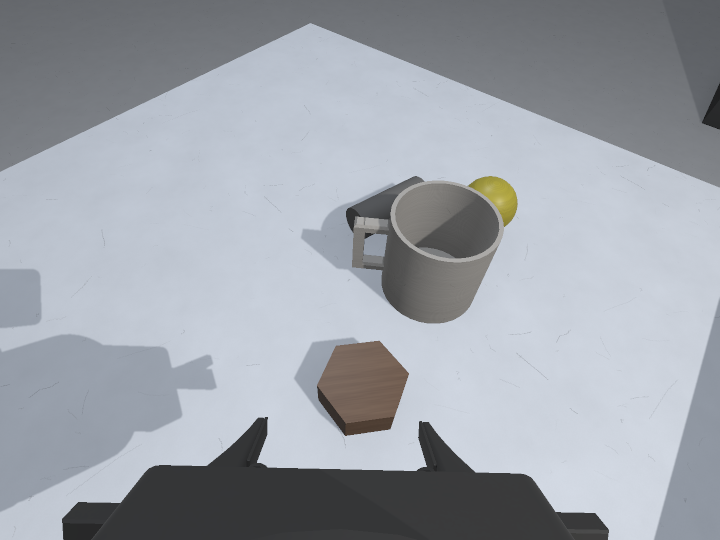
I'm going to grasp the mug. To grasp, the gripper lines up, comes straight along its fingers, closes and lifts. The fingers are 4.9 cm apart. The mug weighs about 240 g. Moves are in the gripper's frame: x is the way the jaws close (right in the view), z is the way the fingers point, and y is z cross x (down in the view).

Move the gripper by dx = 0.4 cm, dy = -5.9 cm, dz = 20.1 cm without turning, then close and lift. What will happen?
A finger hits the mug on the way in.

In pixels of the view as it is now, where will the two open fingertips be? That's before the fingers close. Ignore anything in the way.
[324, 225] and [387, 228]

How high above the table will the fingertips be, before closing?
7.5 cm

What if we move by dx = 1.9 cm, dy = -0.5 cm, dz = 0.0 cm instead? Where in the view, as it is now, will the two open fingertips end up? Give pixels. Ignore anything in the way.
[327, 413] and [477, 417]

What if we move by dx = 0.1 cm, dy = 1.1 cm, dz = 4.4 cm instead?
[290, 396] and [403, 399]

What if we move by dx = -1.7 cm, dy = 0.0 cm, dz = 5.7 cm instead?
[254, 362] and [362, 365]

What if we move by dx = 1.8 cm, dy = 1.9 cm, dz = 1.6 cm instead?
[324, 452] and [455, 455]
